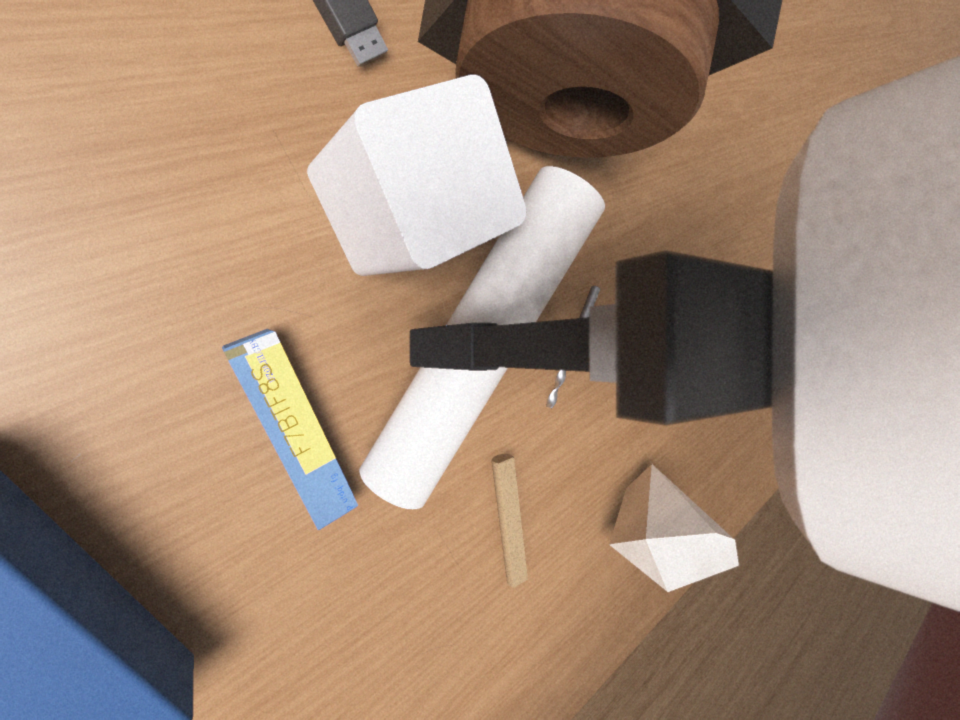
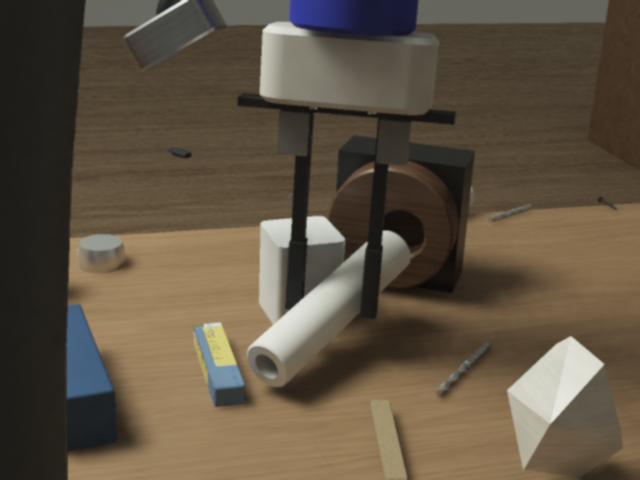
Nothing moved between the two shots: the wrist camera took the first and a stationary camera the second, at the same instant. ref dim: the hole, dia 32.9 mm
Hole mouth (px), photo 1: [585, 115]
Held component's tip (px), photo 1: [570, 191]
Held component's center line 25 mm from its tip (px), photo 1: [538, 245]
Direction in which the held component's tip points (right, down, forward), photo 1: [0.52, -0.85, -0.04]
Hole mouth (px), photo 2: [400, 234]
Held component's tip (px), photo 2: [391, 250]
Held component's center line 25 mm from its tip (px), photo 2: [371, 268]
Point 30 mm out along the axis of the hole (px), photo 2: [390, 250]
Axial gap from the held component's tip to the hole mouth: 30 mm
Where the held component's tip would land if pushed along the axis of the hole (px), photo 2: [401, 234]
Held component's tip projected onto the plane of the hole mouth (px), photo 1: [585, 115]
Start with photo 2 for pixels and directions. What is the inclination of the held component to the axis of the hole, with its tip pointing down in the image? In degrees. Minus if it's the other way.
-11
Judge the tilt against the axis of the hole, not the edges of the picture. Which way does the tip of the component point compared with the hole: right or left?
Right
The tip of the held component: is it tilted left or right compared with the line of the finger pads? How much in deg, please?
26° right
